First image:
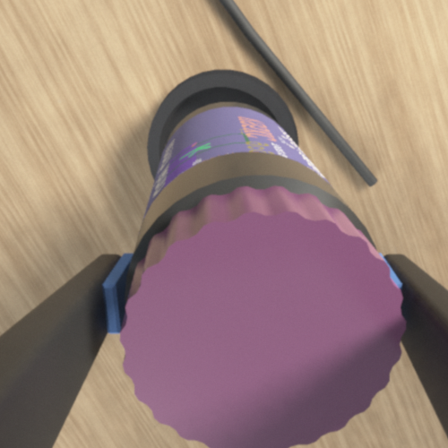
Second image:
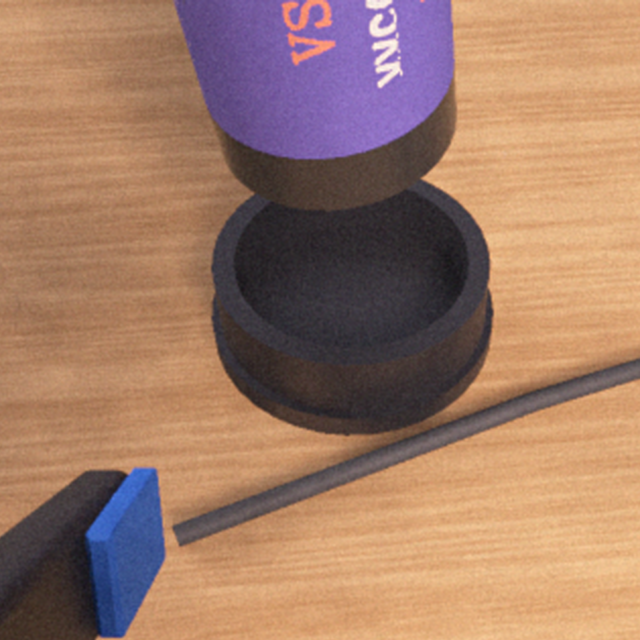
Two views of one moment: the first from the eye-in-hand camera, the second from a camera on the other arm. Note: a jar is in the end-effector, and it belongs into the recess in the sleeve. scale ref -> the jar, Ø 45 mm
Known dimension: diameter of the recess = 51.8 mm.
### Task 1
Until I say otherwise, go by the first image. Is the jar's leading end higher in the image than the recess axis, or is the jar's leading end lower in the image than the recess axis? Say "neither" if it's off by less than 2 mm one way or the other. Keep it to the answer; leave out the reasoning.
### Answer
neither
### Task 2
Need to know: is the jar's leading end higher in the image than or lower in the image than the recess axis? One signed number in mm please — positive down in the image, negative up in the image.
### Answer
0.3
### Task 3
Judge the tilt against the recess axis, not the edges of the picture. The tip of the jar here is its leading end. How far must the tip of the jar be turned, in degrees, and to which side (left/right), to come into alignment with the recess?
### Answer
6 degrees, right
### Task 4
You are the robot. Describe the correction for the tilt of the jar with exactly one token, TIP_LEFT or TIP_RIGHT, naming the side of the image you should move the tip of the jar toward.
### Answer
TIP_RIGHT
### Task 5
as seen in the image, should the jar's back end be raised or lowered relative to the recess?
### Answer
it should be raised.
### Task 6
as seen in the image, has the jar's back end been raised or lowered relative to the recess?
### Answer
it's been lowered.
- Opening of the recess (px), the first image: [222, 154]
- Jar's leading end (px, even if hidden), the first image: [228, 170]
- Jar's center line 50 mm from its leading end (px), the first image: [239, 220]
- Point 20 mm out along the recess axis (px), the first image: [219, 161]
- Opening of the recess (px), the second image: [351, 258]
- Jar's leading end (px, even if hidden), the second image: [339, 129]
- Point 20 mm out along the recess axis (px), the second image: [349, 186]
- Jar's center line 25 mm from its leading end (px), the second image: [317, 12]
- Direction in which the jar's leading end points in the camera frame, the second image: [0.07, 0.49, 0.87]
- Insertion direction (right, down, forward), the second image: [-0.03, 0.55, 0.83]
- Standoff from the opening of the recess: 36.9 mm
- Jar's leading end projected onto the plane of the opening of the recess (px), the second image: [344, 271]
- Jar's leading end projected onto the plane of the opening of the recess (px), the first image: [232, 154]
